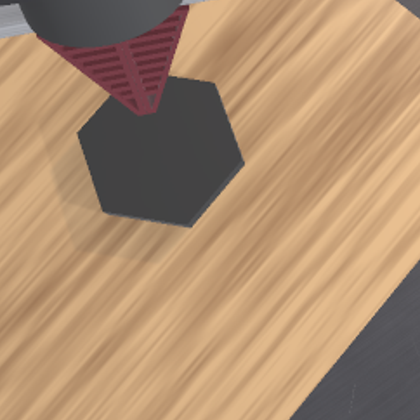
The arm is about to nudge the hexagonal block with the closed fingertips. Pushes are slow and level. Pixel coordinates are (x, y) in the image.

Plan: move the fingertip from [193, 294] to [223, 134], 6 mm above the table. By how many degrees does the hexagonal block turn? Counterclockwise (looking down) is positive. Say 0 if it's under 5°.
48
